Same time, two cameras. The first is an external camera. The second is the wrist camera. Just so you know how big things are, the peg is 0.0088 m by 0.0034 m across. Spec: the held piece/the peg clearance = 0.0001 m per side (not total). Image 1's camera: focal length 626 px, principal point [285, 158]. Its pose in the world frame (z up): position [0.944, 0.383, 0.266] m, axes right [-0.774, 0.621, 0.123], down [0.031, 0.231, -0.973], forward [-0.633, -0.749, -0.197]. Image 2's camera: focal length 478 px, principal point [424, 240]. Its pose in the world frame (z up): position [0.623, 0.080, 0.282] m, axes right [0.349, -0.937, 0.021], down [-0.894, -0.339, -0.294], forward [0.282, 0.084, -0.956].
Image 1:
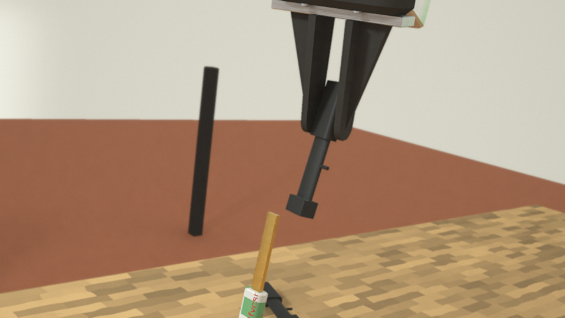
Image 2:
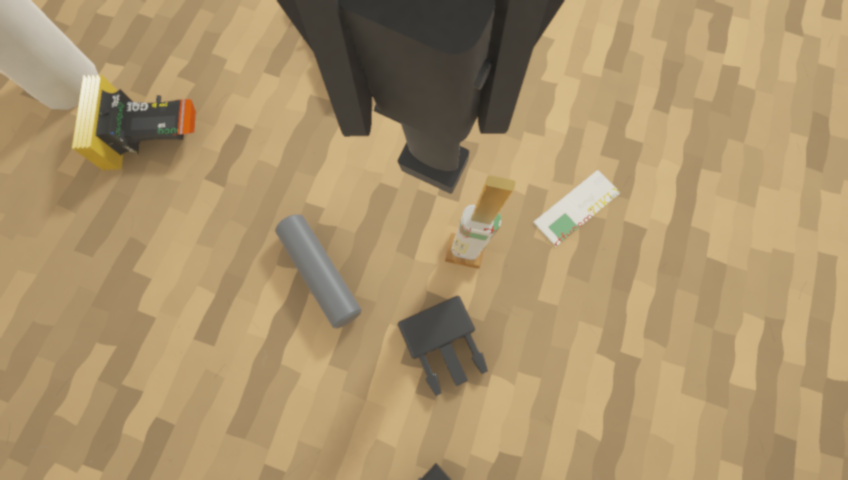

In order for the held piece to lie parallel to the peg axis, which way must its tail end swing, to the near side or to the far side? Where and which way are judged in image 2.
Far side
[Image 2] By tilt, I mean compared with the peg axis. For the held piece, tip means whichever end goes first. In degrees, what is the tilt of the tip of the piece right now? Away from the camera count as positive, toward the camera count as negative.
+6°
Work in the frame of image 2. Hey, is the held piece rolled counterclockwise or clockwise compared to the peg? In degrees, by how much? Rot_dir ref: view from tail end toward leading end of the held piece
14° clockwise
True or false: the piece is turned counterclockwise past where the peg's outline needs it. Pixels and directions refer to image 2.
False
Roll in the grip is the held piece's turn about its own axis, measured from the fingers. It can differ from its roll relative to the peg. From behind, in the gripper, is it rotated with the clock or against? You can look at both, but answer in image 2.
with
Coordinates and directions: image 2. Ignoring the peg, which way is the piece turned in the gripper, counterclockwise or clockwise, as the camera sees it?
It's turned clockwise in the gripper.
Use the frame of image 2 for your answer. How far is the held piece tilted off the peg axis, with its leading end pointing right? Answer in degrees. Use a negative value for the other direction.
1
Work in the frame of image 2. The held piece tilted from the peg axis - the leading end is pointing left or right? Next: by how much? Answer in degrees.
1° right
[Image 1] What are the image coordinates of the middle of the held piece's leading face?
[299, 214]
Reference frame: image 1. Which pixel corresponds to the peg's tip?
[273, 213]
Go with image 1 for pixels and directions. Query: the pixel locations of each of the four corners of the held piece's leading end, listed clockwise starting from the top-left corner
[284, 209], [298, 212], [313, 219], [299, 216]
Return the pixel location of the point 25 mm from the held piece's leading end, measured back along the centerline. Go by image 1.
[310, 176]
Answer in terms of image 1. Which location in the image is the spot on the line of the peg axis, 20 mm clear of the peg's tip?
[279, 184]
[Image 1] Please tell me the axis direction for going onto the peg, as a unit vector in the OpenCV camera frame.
[-0.21, 0.97, 0.10]
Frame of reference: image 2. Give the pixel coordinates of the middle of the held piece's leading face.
[434, 165]
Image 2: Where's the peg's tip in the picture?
[500, 182]
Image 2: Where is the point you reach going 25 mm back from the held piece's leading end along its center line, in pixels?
[431, 142]
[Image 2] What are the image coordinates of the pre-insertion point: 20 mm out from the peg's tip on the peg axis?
[512, 161]
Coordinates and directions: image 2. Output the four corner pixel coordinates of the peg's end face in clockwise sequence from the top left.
[487, 174], [515, 180], [513, 191], [485, 185]
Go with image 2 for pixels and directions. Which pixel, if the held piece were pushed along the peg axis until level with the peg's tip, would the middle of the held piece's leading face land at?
[434, 171]
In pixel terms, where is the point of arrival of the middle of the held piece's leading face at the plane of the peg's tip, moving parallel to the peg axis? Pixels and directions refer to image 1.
[297, 222]
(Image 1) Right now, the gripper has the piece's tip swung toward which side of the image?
Left
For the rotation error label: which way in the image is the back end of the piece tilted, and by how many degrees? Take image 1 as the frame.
Right, 5°
